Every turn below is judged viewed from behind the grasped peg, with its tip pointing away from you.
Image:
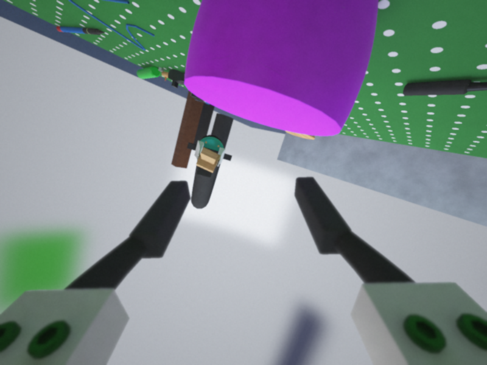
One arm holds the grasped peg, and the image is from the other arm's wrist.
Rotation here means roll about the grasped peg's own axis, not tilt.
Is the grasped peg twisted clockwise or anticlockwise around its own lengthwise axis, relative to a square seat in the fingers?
anticlockwise

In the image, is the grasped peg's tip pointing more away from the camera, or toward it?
toward
